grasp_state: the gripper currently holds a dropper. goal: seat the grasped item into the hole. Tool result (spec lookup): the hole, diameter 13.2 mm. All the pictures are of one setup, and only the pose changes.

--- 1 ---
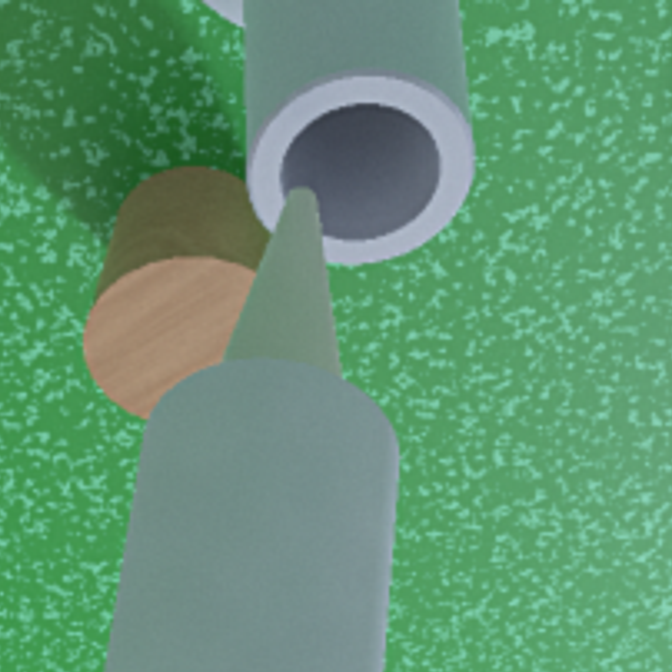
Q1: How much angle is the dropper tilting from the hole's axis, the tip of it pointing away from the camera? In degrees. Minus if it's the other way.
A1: 0.9
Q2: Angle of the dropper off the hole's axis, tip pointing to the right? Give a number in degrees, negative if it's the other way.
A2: 6.3
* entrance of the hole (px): (360, 174)
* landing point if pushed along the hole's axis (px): (300, 153)

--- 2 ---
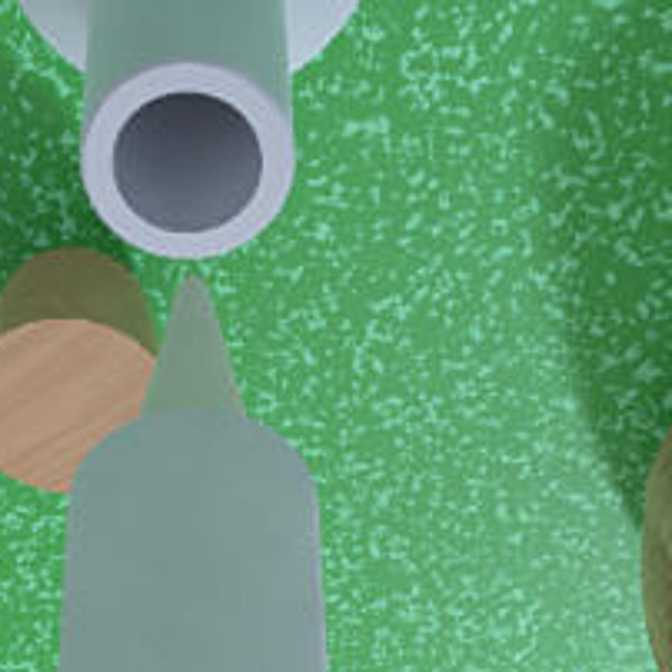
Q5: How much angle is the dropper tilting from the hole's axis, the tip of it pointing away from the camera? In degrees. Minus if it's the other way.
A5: 0.0
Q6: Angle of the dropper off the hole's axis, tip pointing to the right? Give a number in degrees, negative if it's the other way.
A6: 0.0
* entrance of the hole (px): (187, 164)
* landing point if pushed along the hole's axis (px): (192, 190)
